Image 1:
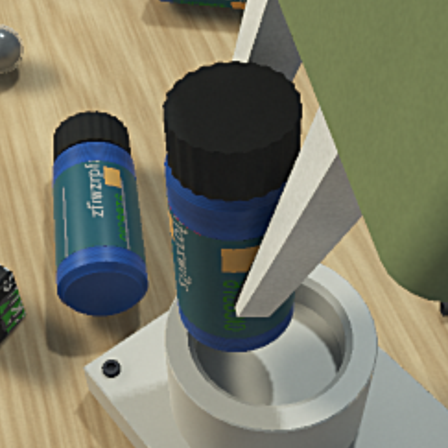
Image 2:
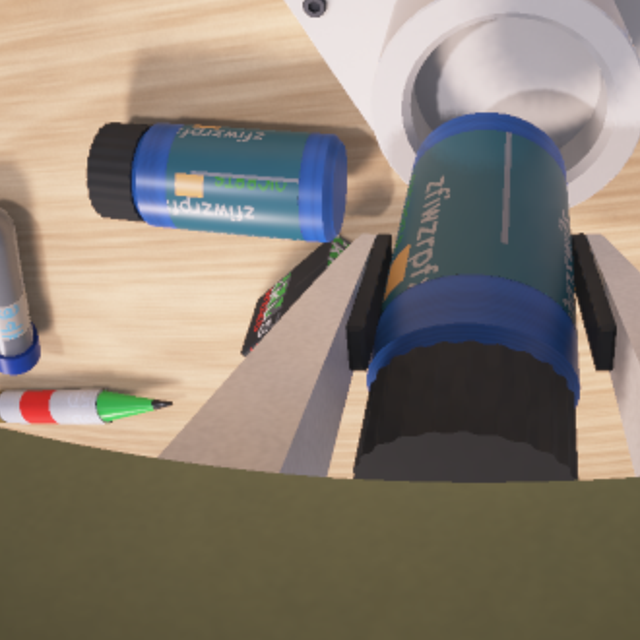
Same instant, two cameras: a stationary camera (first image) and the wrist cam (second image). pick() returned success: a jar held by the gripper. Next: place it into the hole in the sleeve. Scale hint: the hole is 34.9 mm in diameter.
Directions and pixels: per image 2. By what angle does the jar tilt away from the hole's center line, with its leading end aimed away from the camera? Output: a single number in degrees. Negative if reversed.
-0.2
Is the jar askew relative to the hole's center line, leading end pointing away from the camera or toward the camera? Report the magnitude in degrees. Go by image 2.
Toward, 0.2°
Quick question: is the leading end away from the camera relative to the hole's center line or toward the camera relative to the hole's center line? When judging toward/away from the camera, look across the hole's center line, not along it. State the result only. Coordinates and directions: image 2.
Away
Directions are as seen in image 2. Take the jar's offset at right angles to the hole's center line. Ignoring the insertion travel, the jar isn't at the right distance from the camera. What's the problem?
It's too far from the camera.
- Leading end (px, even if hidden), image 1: (235, 309)
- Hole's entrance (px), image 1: (269, 334)
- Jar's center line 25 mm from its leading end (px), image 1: (234, 237)
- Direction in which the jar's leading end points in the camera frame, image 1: [0.11, 0.65, 0.75]
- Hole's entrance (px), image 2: (509, 113)
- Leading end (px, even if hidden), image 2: (489, 171)
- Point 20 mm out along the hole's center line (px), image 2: (514, 180)
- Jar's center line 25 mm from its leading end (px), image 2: (482, 271)
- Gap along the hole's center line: 7 mm
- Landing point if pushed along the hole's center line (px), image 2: (489, 147)
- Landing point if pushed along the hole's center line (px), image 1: (235, 326)
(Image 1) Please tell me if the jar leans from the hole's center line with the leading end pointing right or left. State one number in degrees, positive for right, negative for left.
1.1
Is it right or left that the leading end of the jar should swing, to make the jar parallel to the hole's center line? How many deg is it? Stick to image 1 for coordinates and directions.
Left, 1.1°
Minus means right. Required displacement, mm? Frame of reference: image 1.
-8 mm
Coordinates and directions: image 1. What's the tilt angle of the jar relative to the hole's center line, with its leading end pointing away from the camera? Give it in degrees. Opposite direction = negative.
-2.8
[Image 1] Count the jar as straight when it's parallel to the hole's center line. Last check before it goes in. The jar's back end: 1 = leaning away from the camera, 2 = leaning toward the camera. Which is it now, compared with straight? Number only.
1
